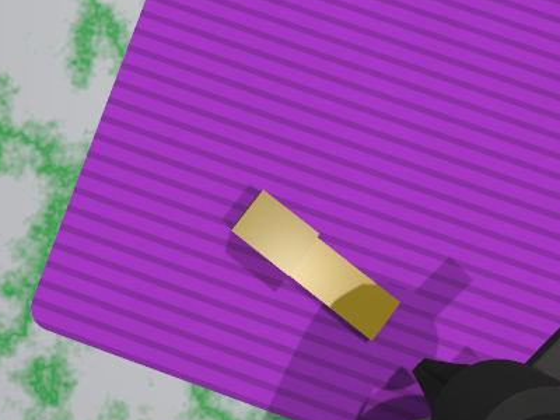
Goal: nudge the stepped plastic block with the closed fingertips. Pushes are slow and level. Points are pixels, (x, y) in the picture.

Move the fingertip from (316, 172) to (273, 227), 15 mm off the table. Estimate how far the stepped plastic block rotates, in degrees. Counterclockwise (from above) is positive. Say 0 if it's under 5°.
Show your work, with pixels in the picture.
In the picture, it goes mostly down.
The center of mass is at (293, 248).
The push's line passes left of the center of mass.
Pushing down, left of the center of mass, turns it counterclockwise.
Answer: 18
